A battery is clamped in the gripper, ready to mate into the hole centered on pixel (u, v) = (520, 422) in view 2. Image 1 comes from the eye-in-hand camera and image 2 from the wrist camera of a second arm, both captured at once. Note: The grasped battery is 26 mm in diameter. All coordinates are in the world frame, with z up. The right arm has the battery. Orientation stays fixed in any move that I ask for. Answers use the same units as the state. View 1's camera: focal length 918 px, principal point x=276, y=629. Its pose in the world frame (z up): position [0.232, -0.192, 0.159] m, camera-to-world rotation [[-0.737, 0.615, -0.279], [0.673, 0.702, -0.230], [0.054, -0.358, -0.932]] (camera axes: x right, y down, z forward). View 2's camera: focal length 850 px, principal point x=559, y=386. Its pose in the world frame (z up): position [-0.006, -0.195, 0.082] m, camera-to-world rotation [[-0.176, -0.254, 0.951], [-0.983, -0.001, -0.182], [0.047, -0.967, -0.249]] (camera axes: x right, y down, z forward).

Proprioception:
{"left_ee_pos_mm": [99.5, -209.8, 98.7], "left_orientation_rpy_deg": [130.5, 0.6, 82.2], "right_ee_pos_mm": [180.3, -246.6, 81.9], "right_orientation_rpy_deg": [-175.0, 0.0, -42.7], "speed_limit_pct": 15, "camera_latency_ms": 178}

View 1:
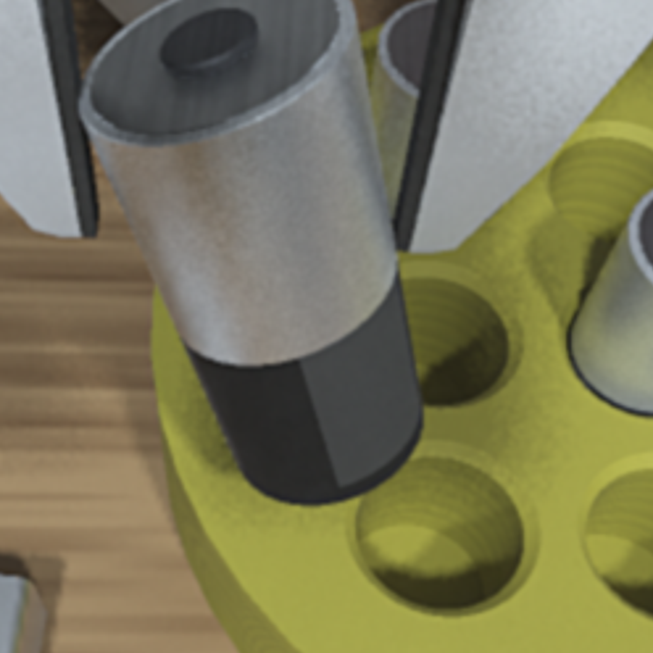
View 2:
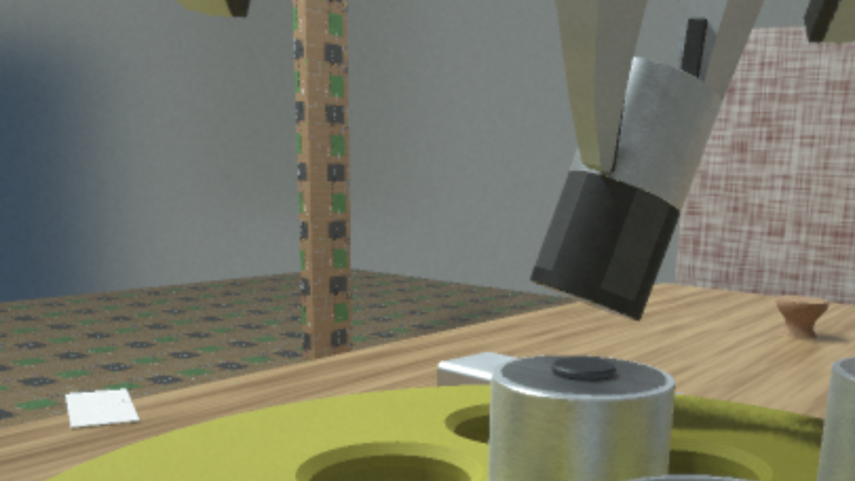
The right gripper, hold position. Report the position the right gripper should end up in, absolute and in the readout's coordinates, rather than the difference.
[180.3, -246.6, 81.9]
